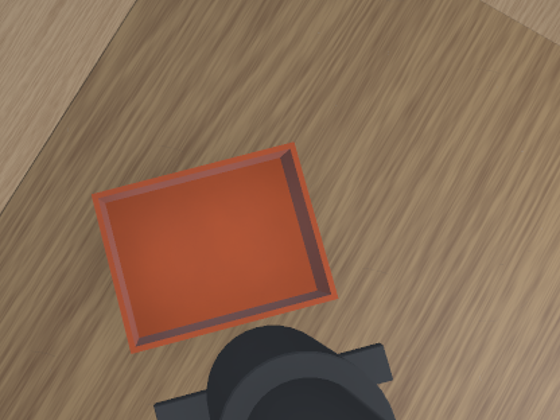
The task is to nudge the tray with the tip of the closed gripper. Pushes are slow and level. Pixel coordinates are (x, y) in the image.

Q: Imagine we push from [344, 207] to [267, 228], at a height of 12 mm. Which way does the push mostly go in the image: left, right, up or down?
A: left

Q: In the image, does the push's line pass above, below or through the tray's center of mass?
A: Through it

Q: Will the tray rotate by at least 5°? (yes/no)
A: no
